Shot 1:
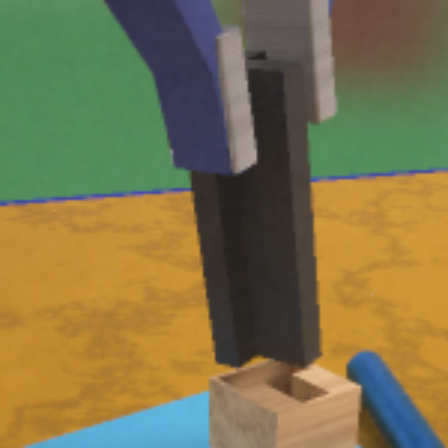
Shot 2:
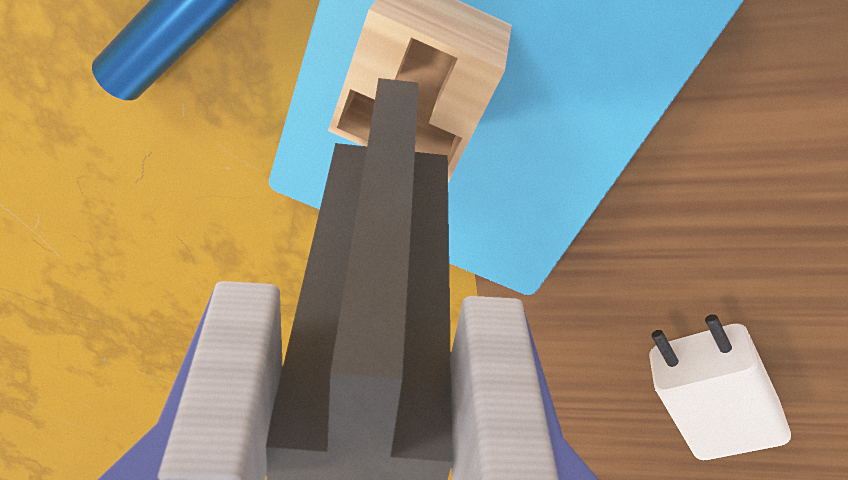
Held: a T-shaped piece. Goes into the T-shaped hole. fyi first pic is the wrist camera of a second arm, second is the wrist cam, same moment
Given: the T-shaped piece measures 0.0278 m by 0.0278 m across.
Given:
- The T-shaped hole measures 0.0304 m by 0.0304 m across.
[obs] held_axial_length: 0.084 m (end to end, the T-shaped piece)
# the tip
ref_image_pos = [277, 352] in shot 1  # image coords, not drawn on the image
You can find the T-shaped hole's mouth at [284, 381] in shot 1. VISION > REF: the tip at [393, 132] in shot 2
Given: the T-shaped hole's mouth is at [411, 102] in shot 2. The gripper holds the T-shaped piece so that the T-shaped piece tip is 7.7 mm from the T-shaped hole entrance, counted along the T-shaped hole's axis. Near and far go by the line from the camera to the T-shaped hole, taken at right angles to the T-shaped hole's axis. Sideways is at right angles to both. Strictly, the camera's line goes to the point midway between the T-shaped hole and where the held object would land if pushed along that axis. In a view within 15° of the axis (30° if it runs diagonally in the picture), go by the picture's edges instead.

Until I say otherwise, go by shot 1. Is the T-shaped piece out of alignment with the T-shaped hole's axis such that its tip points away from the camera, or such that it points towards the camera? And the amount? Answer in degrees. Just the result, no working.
6° away

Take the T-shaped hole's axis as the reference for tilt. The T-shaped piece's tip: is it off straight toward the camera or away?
Away, by 6°.

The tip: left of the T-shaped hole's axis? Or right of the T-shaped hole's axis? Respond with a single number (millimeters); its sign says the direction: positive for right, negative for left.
-2.6

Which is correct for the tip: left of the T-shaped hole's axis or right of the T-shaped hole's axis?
Left

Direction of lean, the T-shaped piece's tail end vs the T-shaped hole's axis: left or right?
Left

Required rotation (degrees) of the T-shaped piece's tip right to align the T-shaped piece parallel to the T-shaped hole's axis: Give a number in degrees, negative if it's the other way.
-6

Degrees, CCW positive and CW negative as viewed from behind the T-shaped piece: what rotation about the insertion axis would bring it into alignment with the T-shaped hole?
-15°

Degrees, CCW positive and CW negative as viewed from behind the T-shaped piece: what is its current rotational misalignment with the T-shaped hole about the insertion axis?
15°

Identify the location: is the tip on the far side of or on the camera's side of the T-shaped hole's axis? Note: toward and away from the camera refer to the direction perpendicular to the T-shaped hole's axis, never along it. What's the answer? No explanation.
Far side
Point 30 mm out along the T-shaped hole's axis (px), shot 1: [287, 288]
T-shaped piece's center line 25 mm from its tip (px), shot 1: [269, 277]
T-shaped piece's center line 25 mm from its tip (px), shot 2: [386, 193]
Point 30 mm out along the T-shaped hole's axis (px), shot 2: [386, 163]
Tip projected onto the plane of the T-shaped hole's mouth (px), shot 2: [399, 118]
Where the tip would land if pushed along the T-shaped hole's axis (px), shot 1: [276, 375]
